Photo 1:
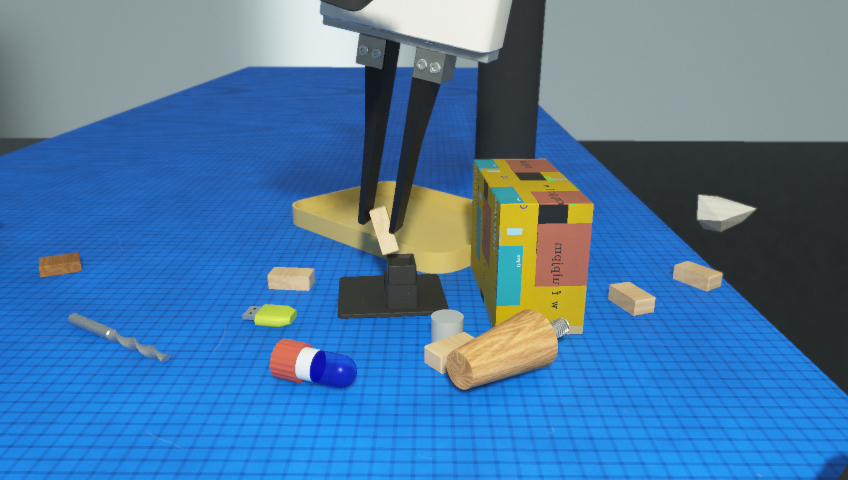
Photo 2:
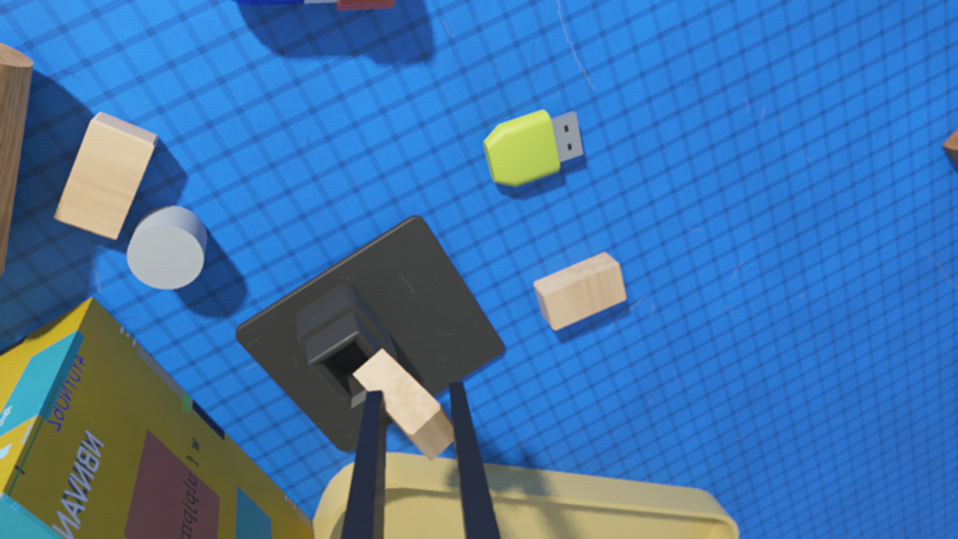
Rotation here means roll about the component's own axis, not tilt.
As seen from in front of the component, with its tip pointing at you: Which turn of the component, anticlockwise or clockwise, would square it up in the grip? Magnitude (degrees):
21° anticlockwise
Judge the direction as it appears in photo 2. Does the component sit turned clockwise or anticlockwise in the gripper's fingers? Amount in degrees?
21° anticlockwise
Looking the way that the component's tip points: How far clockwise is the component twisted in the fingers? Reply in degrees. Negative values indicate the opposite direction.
-21
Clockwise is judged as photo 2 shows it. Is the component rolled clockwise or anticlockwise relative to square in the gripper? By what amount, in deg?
21° anticlockwise
